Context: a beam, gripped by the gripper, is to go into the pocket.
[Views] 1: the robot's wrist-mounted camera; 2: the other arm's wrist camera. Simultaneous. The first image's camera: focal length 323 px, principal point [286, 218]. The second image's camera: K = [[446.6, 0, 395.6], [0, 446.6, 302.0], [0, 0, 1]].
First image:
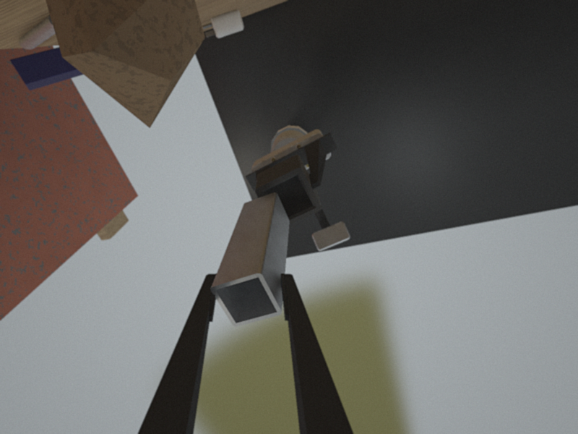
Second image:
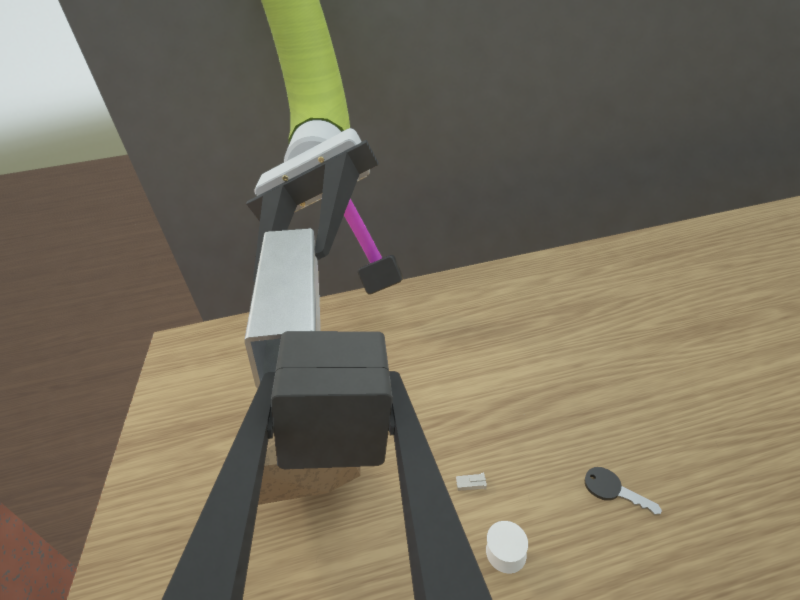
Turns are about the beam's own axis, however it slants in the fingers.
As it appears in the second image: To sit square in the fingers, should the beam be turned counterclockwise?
yes
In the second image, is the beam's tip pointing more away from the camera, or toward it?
toward
